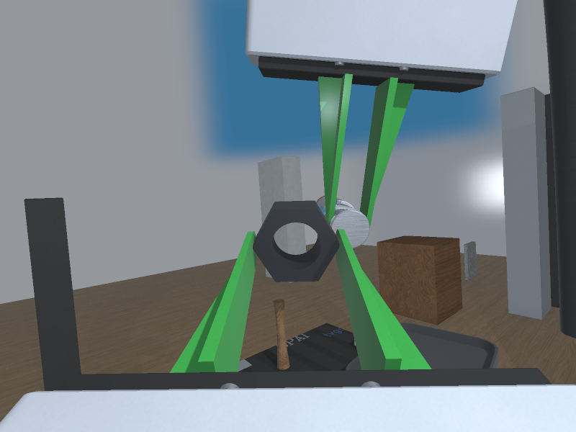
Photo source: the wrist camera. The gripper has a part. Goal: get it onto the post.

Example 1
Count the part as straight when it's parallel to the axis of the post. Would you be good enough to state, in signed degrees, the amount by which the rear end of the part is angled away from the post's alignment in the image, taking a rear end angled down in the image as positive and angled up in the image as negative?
+7°
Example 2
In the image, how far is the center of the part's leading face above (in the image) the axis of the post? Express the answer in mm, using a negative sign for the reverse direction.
-1.7
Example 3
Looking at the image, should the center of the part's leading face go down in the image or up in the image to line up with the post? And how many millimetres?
up, 1.7 mm
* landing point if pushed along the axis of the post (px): (295, 232)
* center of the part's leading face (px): (295, 234)
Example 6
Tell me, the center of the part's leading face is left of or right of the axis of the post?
left
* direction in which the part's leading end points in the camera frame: [0.02, -0.24, 0.97]
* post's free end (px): (350, 229)
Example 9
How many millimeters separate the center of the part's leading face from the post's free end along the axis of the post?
Hard to tell from nearly end-on: about 0 to 15 mm. A look from the side would settle it.
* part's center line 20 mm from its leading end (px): (295, 246)
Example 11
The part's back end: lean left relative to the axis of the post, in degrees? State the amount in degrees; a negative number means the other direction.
-1
